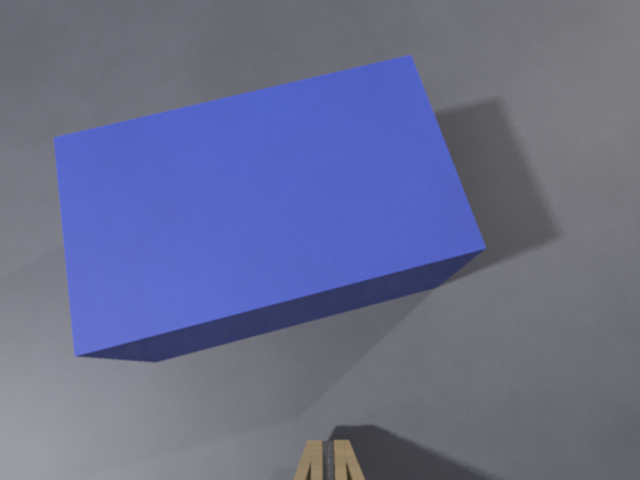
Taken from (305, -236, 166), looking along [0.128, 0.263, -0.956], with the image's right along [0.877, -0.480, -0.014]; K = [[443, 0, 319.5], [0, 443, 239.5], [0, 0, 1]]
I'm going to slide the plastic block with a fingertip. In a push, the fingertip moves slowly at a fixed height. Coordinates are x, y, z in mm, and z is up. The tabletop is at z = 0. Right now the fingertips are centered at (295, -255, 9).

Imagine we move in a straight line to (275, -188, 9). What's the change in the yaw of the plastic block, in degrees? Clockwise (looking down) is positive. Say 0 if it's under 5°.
20
